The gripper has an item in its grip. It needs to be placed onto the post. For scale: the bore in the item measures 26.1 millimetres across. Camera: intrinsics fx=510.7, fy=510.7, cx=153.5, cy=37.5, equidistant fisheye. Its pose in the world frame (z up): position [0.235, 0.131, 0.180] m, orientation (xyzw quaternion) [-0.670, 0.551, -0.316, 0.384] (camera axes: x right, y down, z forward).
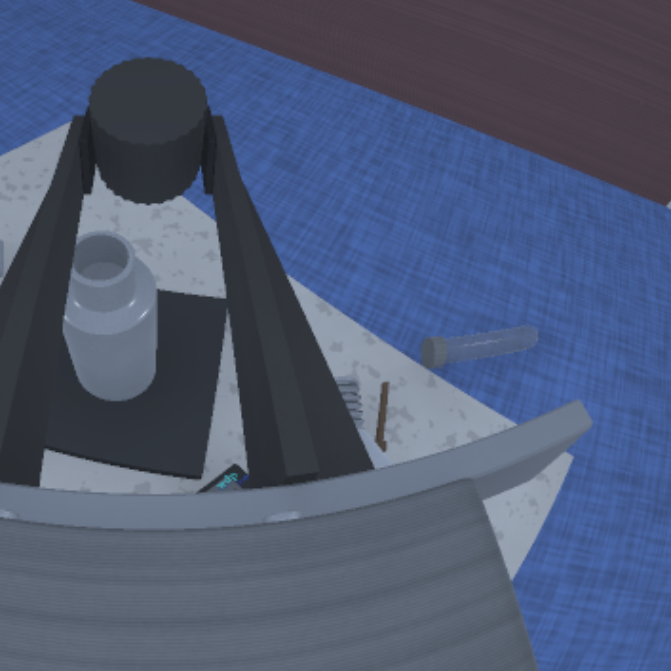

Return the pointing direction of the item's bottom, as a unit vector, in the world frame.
[0.18, 0.04, -0.98]
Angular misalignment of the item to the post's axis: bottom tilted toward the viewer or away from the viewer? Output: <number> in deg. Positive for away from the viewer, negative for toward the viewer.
11
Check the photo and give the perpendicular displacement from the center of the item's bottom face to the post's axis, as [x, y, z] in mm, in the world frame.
[-12.2, 14.8, 0.0]
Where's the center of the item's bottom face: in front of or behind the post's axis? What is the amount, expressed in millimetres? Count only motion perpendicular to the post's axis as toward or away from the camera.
Behind, 7.6 mm
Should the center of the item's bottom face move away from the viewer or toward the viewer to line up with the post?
Toward
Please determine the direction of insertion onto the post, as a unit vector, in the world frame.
[0.00, 0.00, -1.00]
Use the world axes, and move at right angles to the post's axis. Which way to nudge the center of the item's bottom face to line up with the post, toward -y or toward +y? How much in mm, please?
+y, 14.8 mm
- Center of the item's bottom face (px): (148, 160)
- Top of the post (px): (99, 257)
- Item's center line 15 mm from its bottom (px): (148, 130)
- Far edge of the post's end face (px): (99, 231)
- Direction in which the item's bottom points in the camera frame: [0.00, 0.76, 0.65]
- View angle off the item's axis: 35°
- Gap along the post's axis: 38.3 mm
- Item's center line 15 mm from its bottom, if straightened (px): (148, 123)
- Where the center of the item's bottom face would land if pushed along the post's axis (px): (149, 237)
